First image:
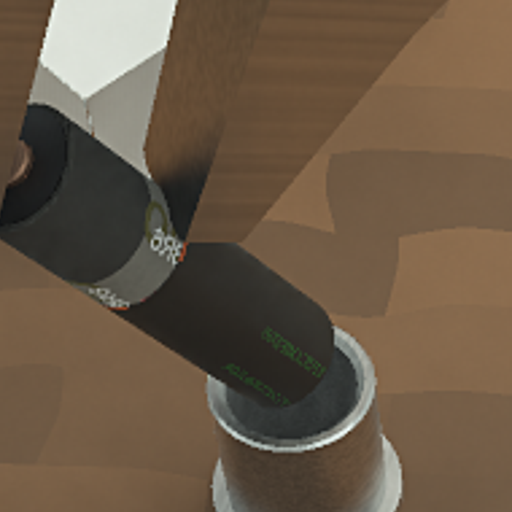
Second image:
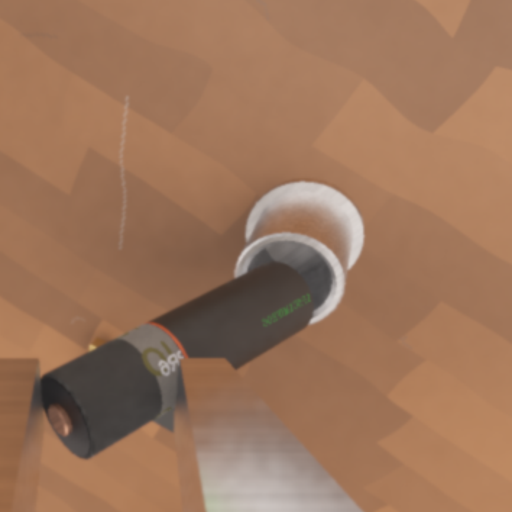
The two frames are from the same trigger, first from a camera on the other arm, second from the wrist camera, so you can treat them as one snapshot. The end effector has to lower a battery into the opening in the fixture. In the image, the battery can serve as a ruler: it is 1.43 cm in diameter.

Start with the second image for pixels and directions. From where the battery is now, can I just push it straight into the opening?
No. Tilt the battery's back end 29° to the right and 6° nearer to the camera, pivoting on its tip. Then guide it straight in.
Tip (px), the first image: (286, 354)
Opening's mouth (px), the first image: (290, 381)
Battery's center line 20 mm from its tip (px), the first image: (188, 286)
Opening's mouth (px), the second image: (287, 283)
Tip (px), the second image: (282, 296)
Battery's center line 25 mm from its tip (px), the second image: (185, 350)
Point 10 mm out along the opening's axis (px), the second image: (278, 309)
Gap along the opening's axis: 5 mm
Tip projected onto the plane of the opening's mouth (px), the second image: (287, 283)
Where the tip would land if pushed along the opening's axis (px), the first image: (290, 381)
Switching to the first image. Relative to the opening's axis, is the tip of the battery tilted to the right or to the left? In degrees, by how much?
Right, 29°
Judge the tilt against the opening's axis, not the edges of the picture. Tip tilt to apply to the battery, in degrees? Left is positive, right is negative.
+29°
